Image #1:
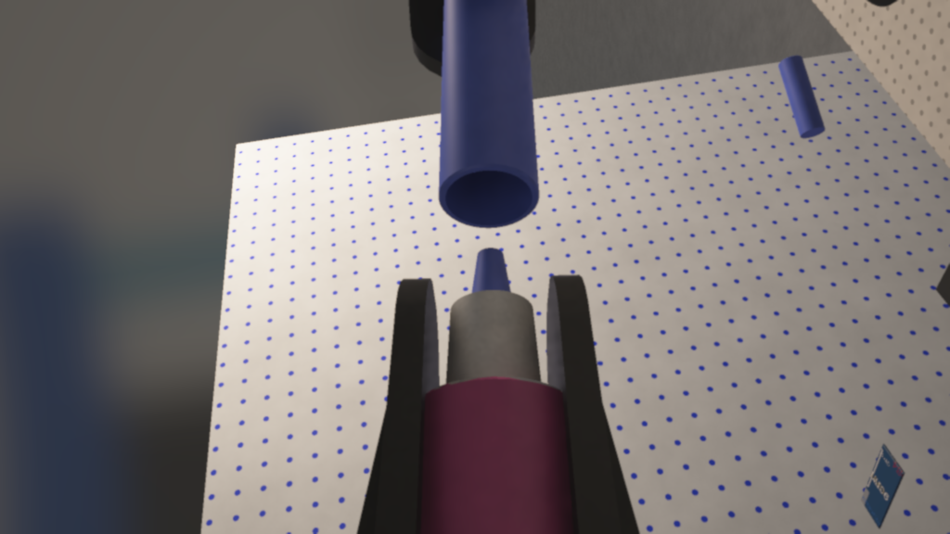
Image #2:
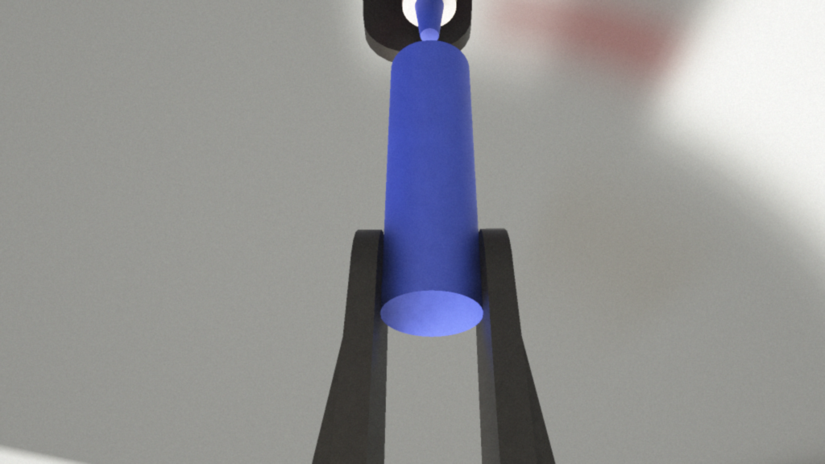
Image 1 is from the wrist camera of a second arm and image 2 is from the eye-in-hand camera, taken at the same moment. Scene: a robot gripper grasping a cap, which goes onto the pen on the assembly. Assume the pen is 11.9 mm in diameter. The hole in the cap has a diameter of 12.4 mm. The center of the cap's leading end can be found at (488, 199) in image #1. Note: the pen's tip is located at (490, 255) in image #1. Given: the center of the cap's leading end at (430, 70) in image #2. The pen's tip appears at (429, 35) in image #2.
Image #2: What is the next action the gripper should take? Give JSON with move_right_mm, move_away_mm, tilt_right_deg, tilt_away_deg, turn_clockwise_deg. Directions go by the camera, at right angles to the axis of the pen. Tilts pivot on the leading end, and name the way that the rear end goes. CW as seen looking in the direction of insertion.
{"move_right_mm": 0.0, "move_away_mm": 0.0, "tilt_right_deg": 0, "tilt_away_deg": 0, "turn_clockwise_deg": 0}
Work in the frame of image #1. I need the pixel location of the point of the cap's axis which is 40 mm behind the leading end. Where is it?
(485, 18)
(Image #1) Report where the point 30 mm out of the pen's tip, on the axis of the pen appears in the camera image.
(486, 98)
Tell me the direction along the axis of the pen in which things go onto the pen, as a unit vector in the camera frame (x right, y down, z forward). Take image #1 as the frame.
[0.01, 0.83, -0.55]
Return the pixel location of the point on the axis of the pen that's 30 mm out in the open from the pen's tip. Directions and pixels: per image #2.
(430, 155)
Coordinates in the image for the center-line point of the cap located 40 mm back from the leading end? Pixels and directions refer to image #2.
(431, 255)
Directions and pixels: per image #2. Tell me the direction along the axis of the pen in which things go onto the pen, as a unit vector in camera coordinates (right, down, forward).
[0.01, -0.83, 0.55]
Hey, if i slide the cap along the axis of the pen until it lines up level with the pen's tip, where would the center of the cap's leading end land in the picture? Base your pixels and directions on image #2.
(429, 35)
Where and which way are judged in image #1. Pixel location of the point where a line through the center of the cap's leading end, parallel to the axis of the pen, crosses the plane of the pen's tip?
(490, 255)
